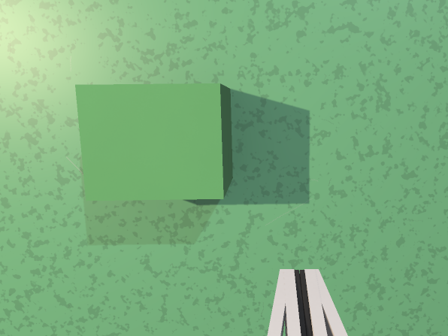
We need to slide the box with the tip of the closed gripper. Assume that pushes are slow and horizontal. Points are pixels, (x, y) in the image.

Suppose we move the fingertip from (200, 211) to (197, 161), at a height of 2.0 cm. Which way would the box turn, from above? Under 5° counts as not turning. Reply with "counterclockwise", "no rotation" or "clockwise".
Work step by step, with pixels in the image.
In the image, it goes mostly up.
The center of mass is at (166, 138). Projected to the push's height, it's at (170, 137).
The push's line passes right of the center of mass.
Pushing up, right of the center of mass, turns it counterclockwise.
Answer: counterclockwise
